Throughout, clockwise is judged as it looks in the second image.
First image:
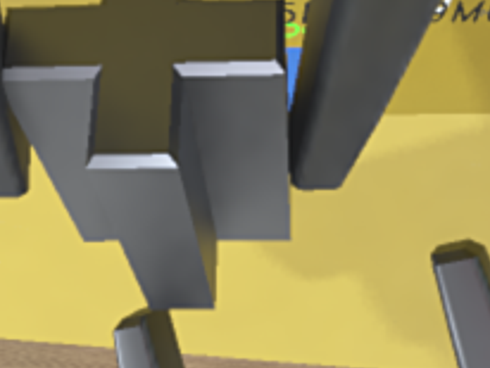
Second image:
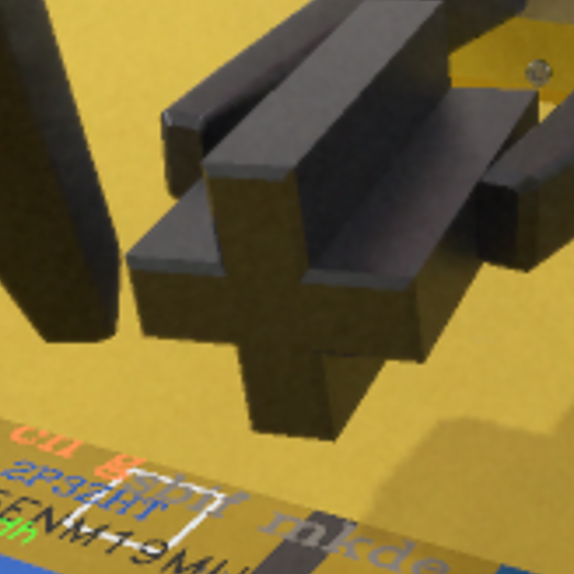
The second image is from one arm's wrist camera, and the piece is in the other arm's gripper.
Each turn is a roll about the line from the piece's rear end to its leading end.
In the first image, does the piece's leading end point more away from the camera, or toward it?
Away
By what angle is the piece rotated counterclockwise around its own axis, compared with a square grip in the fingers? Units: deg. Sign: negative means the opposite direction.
4
